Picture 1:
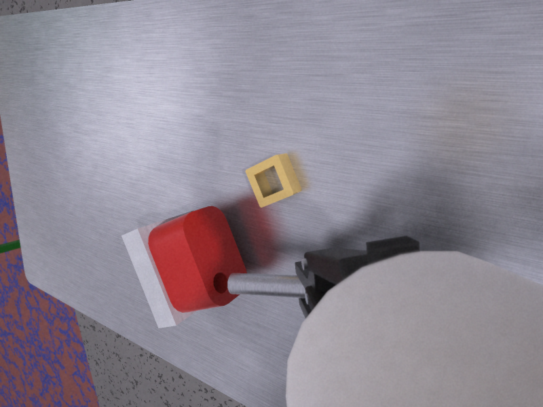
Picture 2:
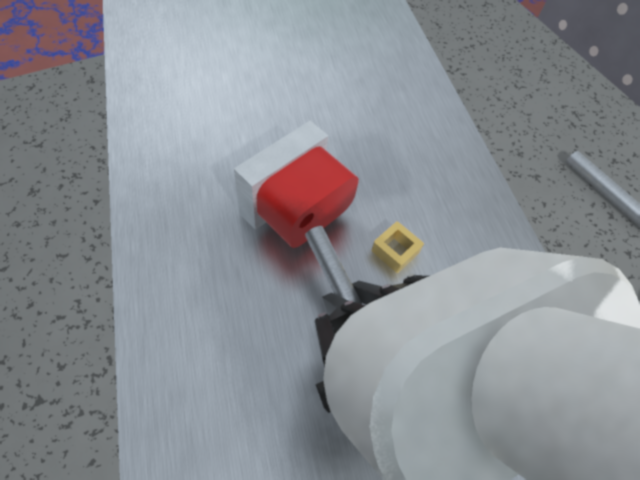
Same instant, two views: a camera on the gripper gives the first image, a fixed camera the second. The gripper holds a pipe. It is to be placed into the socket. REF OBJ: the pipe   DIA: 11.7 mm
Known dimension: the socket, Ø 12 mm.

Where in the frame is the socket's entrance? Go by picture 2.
[306, 221]
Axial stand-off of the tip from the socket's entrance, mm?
8.1 mm
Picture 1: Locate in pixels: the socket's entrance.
[221, 282]
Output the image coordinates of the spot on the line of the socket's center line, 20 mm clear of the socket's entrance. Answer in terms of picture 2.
[329, 242]
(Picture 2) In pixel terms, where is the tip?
[313, 231]
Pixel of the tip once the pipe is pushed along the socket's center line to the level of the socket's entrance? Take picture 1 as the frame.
[222, 285]
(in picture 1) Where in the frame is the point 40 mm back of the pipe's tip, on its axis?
[299, 286]
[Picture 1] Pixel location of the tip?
[232, 283]
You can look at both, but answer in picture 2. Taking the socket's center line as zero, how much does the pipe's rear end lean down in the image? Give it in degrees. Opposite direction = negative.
19
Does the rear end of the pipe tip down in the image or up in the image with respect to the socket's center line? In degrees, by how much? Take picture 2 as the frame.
down, 19°
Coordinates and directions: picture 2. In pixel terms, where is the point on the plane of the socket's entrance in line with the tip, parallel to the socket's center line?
[304, 222]
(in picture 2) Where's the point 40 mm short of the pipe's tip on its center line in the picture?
[343, 290]
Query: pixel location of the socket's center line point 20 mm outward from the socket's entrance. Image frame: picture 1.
[247, 276]
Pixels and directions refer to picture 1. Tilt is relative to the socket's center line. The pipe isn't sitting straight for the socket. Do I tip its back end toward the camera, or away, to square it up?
Toward
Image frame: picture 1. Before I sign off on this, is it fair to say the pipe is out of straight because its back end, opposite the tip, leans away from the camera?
Yes
